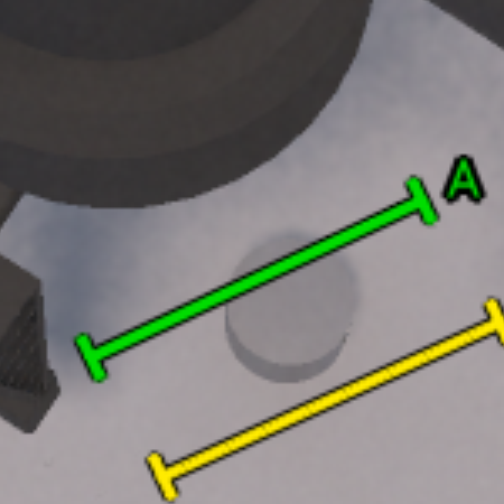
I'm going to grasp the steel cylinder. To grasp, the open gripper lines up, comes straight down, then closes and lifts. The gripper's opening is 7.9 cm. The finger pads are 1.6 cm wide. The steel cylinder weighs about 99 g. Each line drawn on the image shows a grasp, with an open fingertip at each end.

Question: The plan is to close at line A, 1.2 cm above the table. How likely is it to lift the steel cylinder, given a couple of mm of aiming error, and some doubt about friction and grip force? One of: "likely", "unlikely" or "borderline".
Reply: likely
